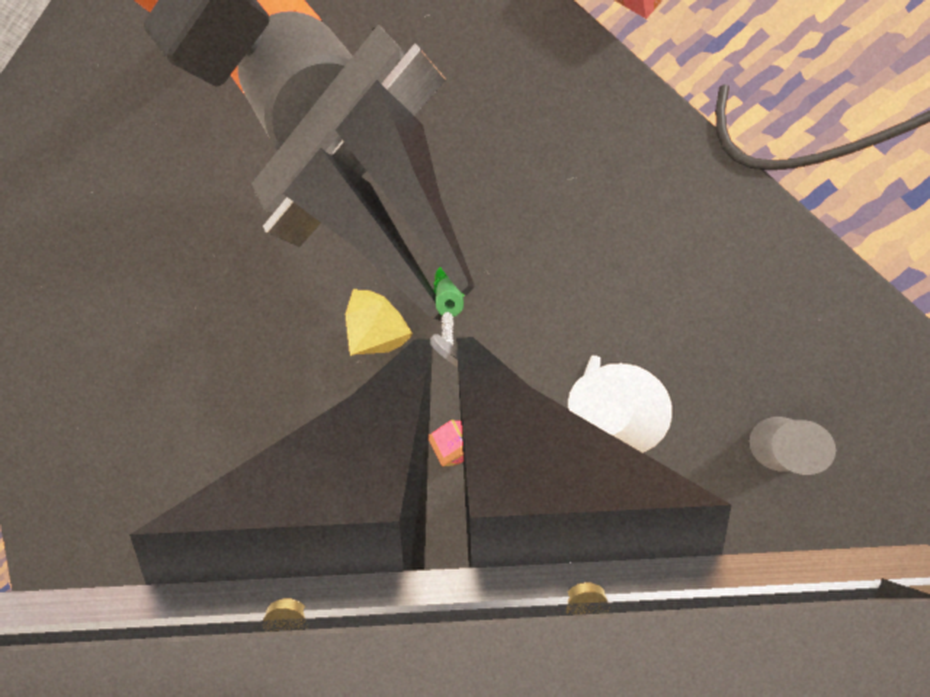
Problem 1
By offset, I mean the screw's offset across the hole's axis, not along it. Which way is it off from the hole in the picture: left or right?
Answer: Left
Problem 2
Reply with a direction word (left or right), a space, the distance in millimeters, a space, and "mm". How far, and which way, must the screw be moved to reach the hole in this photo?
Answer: right 1.0 mm
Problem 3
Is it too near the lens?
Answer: No
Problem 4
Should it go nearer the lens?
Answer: Yes
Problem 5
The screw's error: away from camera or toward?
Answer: Away from the camera.
